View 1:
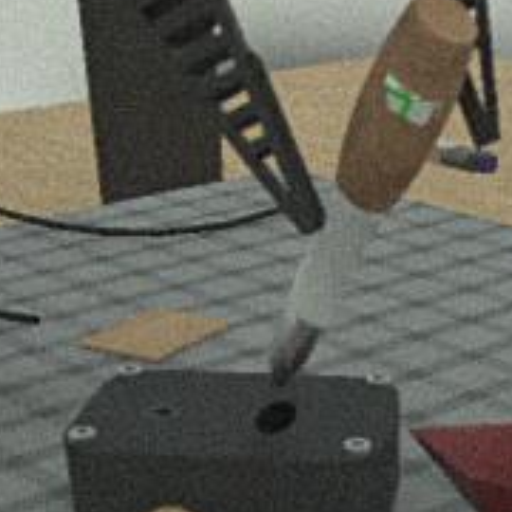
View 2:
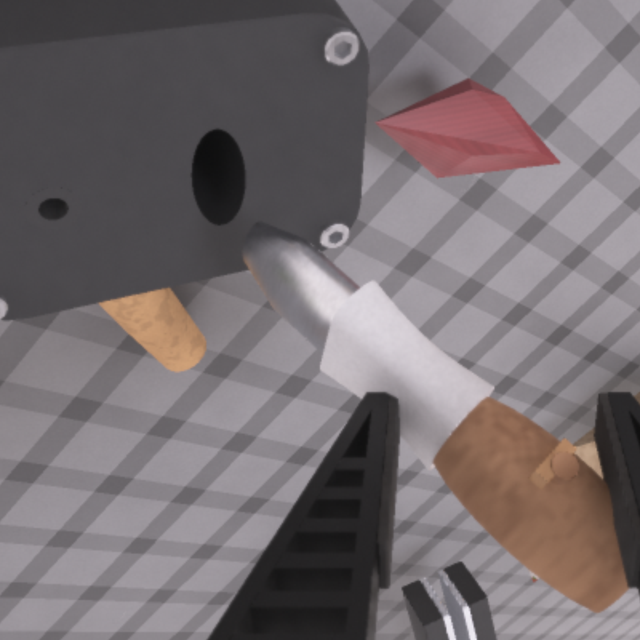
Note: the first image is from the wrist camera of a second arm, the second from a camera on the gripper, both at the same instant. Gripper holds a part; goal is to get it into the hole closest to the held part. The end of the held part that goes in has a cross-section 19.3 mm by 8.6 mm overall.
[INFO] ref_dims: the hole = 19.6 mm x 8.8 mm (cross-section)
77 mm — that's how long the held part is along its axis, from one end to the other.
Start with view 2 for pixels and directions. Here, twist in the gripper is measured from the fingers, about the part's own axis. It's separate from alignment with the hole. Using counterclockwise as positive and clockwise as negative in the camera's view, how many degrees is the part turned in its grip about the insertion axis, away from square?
-19.6°
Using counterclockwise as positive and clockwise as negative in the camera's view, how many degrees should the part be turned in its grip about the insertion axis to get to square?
+19.6°
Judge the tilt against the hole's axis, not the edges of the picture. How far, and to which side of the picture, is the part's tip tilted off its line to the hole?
21.2° to the left
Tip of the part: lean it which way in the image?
Right
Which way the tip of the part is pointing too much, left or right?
It points too much to the left.
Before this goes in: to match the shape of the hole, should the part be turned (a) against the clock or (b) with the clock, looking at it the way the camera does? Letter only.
b
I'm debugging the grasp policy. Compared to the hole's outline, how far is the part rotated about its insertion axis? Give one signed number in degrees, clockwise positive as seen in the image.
-2.4°
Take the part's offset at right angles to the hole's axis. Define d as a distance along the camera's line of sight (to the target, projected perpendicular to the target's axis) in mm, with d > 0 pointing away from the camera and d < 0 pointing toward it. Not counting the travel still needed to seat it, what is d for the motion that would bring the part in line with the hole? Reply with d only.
-5
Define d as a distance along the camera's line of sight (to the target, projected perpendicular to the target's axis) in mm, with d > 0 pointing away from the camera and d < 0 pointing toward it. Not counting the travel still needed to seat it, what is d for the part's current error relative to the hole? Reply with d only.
5
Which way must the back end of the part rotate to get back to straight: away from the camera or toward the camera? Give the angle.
Toward the camera, 21.0°
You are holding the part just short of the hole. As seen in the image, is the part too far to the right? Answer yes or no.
Yes
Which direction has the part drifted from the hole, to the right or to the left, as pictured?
It has drifted to the right.
